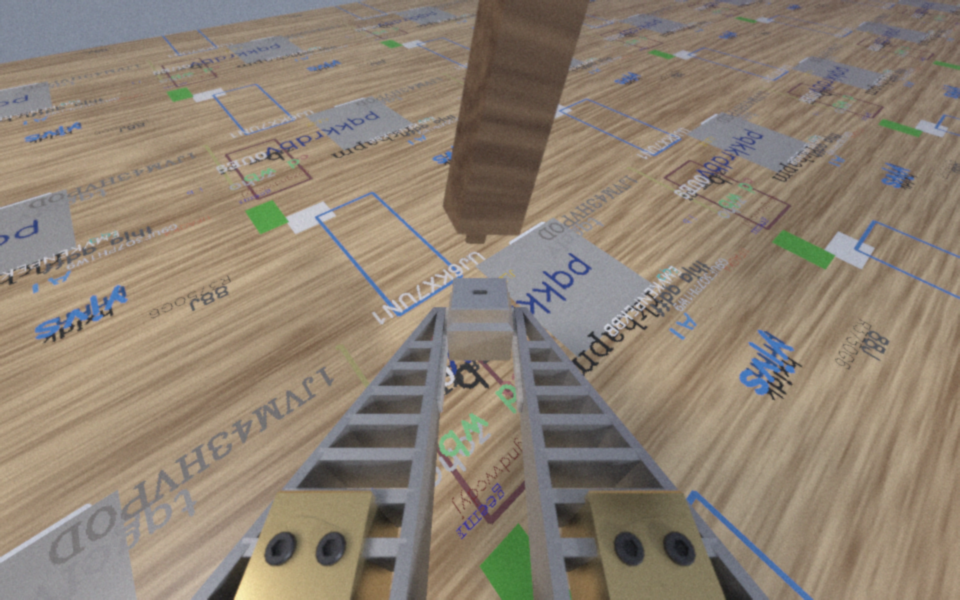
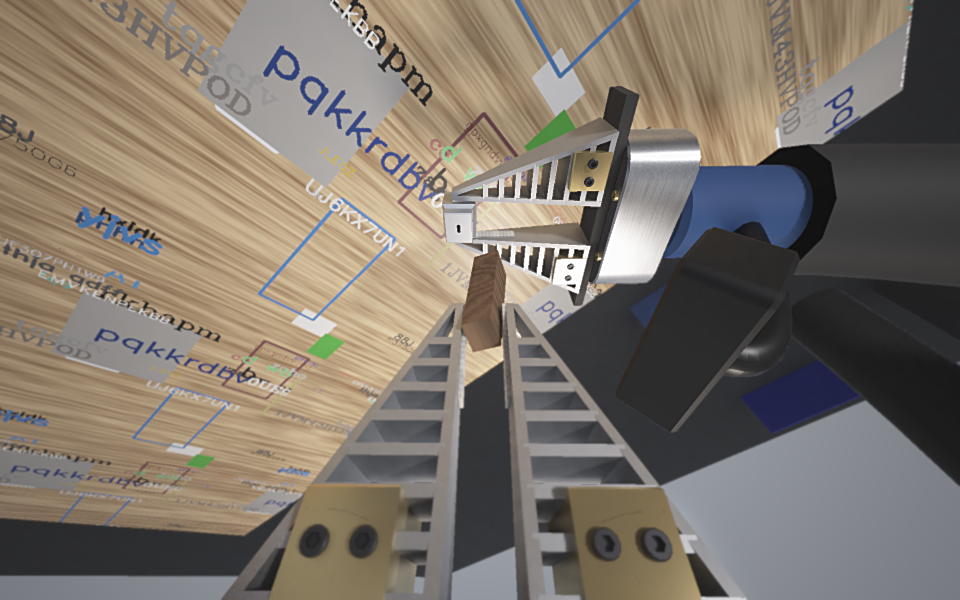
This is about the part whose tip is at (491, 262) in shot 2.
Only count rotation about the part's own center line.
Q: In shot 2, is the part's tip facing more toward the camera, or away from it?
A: away
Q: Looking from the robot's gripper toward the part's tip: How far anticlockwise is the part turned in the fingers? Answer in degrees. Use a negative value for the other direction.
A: +18.8
